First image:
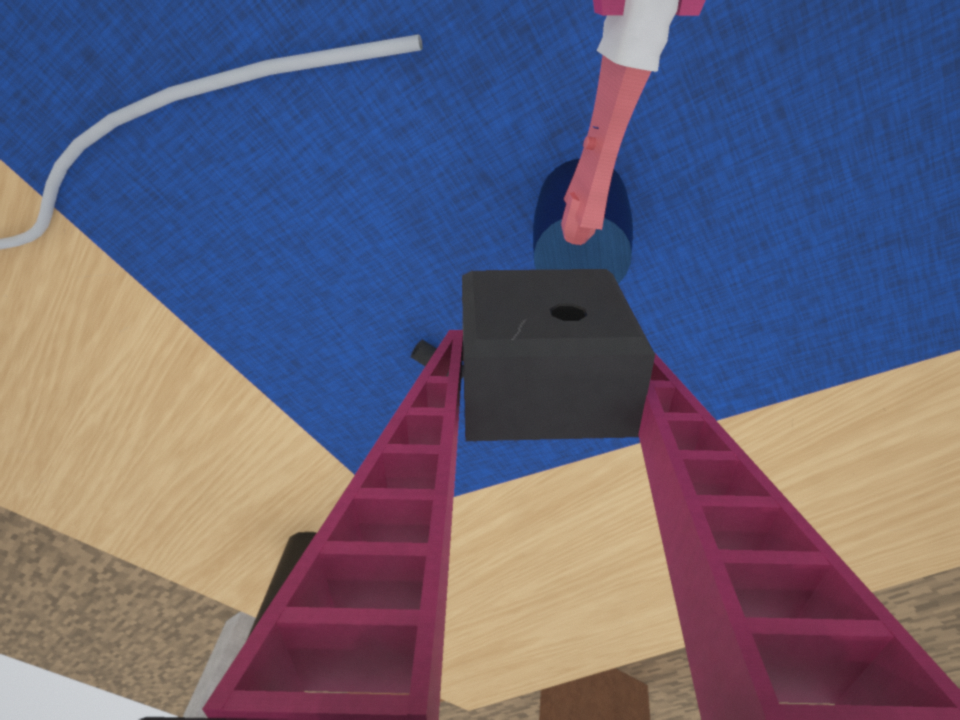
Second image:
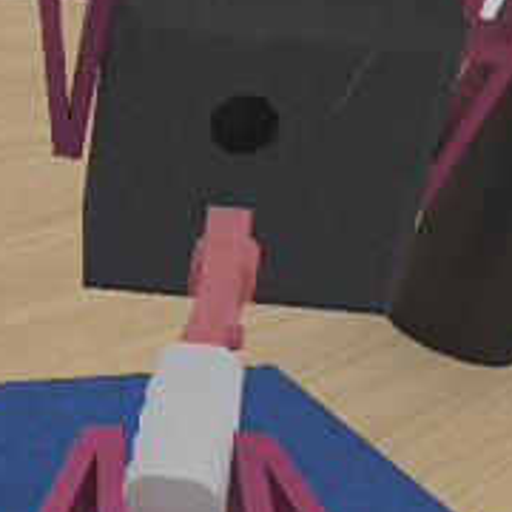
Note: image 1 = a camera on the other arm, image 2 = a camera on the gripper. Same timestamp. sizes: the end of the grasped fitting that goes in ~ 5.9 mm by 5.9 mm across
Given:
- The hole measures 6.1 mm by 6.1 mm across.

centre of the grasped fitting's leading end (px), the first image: (574, 239)
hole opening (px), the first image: (568, 312)
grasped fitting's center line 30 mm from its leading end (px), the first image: (624, 66)
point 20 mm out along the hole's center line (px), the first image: (578, 208)
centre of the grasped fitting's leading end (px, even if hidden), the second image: (229, 244)
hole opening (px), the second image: (244, 127)
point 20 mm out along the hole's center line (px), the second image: (259, 230)
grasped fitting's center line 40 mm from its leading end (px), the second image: (181, 477)
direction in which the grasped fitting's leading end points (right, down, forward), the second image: [0.18, -0.57, 0.80]
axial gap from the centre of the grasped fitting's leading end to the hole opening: 12 mm
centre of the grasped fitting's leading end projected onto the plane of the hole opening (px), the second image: (221, 184)
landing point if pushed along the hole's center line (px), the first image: (569, 296)
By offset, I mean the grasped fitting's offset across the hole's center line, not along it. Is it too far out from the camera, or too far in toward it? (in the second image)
Too far out from the camera, 6 mm.
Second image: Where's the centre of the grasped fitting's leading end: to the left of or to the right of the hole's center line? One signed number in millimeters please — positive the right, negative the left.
-3
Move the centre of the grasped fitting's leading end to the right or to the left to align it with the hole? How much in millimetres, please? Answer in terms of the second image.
right, 3 mm
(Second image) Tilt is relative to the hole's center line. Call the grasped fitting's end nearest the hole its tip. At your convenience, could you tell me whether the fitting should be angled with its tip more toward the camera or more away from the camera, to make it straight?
Toward
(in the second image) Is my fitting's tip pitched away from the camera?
Yes.
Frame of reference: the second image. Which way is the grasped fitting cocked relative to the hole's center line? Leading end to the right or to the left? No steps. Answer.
right
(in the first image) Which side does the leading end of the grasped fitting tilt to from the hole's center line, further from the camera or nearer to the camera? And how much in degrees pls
further, 1°
